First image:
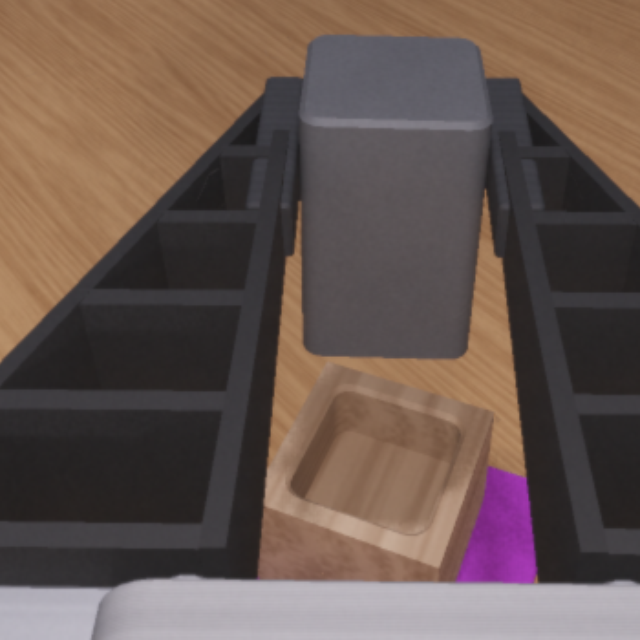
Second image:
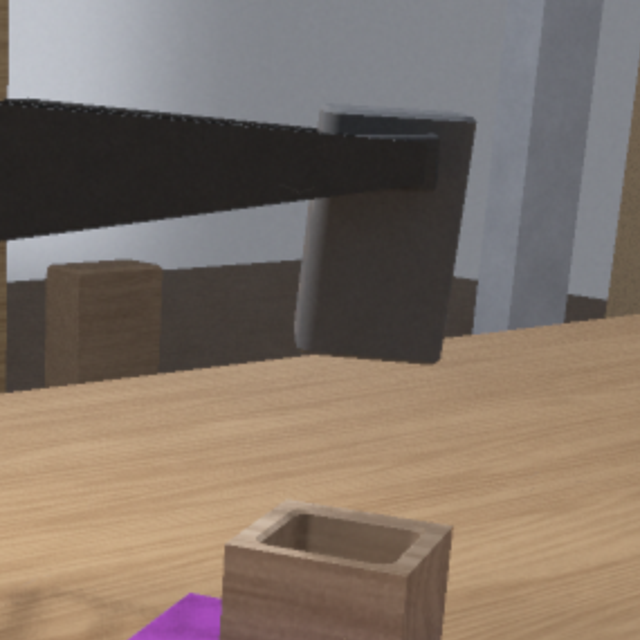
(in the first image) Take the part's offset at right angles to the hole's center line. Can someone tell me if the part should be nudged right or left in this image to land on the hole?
It should be nudged left.
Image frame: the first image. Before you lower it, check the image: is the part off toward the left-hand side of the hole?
No
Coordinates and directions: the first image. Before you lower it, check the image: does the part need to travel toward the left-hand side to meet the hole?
Yes
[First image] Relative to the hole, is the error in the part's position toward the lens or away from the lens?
Away from the lens
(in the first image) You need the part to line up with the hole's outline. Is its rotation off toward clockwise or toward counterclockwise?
It's off toward counterclockwise.
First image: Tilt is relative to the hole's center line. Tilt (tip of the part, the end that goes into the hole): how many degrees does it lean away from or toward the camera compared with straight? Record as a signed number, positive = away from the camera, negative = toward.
-3°
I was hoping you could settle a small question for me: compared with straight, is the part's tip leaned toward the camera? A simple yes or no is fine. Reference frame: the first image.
Yes
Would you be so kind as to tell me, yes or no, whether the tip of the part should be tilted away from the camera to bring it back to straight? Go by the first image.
Yes
